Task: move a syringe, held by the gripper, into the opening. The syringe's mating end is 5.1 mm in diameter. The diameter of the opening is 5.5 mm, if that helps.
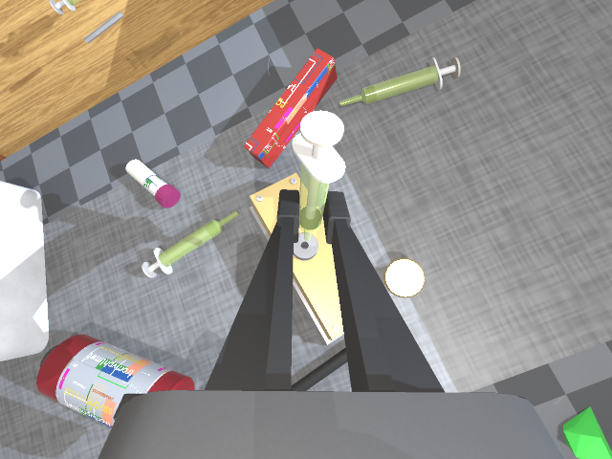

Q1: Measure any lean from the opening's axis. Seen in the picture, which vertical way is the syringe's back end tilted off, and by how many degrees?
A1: Up, 9°

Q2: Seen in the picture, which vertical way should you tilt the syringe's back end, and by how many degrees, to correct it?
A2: Down, 9°

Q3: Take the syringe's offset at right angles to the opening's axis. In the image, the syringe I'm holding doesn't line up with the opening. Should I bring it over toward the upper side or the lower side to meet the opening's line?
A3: upper

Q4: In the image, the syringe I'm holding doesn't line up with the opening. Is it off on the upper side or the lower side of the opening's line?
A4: lower

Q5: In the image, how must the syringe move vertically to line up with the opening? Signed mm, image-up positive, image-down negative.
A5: +3.0 mm
